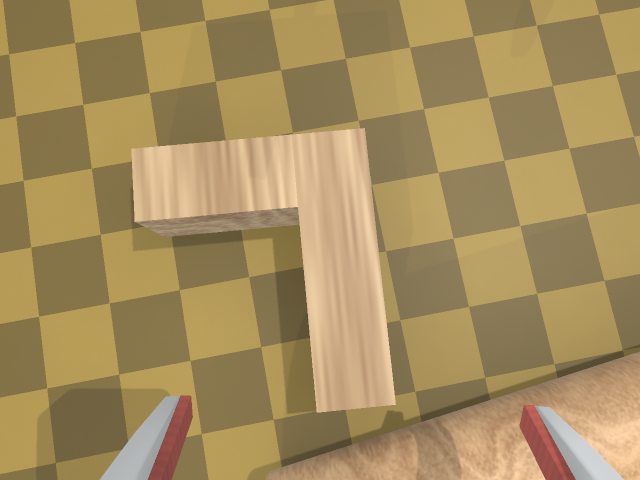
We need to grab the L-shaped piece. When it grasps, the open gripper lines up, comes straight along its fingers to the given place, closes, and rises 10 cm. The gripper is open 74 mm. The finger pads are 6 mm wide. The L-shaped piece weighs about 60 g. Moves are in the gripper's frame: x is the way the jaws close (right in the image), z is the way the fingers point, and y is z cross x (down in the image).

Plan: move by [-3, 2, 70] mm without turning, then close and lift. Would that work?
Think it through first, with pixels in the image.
Open fingertips: [230, 276] and [441, 282]
Their height above the table: 7 mm
Way in: clear.
The fingers overlap it by 31 mm from their tips.
Width at the pads: 24 mm
Once gripped, the pads press on it about 5° from head-on.
Weight: about 60 g
Center of mass: [295, 239]
The pads can hold that.
Answer: Yes
